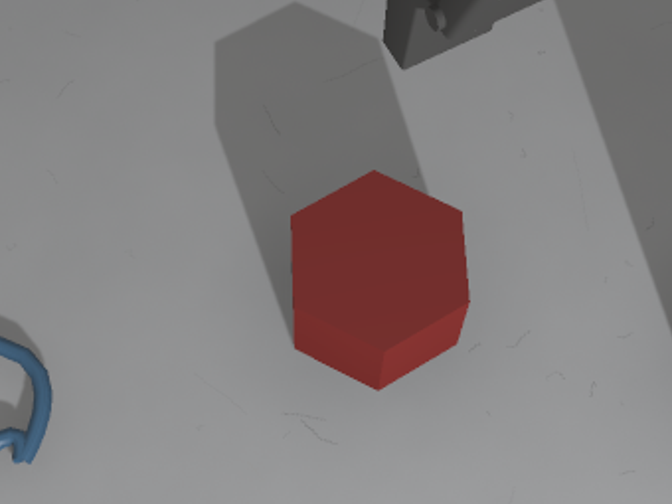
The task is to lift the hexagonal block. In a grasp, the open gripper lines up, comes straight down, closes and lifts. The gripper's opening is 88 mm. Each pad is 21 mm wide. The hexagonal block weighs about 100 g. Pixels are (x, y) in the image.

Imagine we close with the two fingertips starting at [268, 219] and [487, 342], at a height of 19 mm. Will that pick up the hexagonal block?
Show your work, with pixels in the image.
Way in: clear.
The fingers overlap it by 19 mm from their tips.
Width at the pads: 66 mm
Once gripped, the pads press on it head-on.
Weight: about 100 g
Center of mass: [376, 281], 1 mm horizontally from the middle of where it's gripped
The pads can hold that.
Answer: Yes
